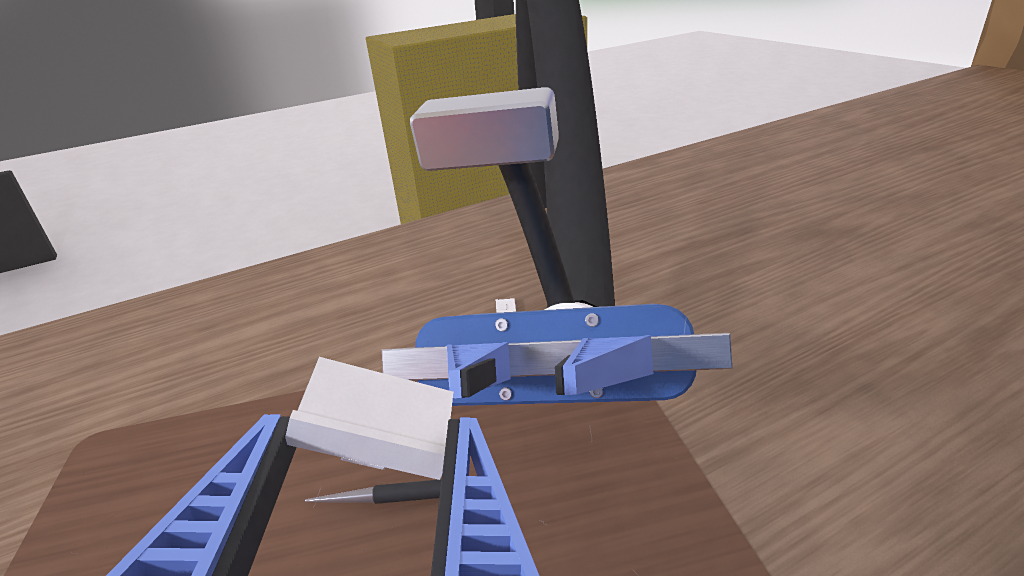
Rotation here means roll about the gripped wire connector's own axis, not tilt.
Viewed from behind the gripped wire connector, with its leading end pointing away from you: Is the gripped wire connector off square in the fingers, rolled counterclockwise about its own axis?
no
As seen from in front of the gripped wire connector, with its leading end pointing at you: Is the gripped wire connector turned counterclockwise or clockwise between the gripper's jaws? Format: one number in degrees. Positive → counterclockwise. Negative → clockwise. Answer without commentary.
19
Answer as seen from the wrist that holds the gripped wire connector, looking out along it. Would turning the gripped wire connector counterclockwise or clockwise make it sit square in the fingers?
counterclockwise
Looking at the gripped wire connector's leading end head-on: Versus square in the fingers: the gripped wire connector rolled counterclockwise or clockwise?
counterclockwise
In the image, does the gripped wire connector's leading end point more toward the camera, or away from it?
away
